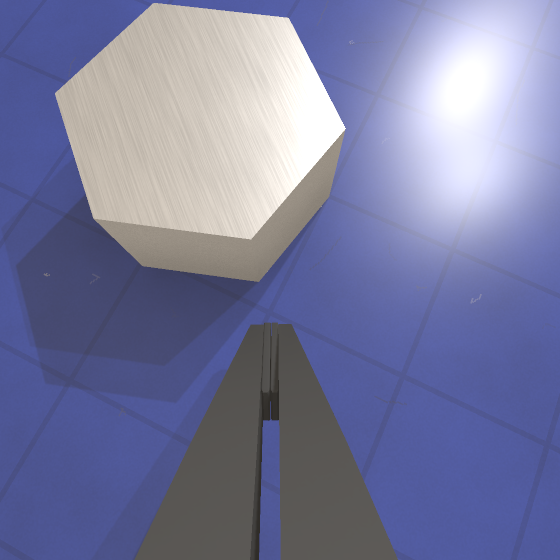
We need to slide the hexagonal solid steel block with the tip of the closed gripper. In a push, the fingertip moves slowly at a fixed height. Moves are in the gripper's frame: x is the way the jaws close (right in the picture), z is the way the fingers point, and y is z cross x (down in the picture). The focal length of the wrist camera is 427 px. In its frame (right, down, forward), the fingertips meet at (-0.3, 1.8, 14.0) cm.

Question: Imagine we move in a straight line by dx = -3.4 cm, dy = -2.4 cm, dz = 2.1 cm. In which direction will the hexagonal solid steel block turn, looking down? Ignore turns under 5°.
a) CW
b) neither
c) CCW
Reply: a
